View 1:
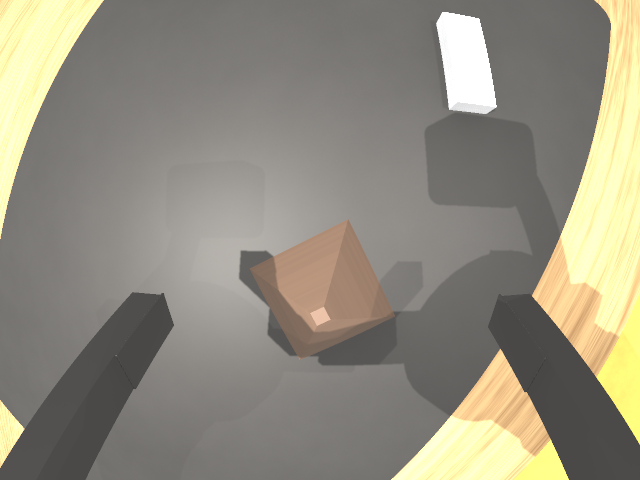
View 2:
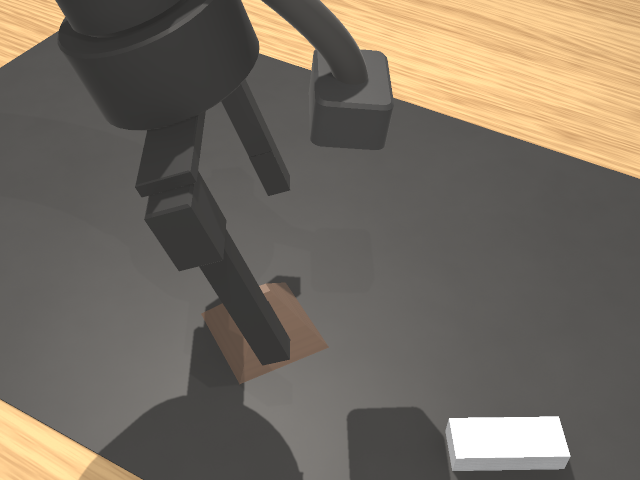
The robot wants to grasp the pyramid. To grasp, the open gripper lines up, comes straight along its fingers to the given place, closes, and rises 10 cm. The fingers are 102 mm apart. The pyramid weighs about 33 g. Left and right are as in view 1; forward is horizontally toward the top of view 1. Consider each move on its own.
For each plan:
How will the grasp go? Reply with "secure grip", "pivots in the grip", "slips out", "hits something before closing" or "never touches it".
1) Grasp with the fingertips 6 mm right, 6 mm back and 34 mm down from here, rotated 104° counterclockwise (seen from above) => slips out
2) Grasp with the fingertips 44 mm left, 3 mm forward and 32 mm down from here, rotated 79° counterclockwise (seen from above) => never touches it
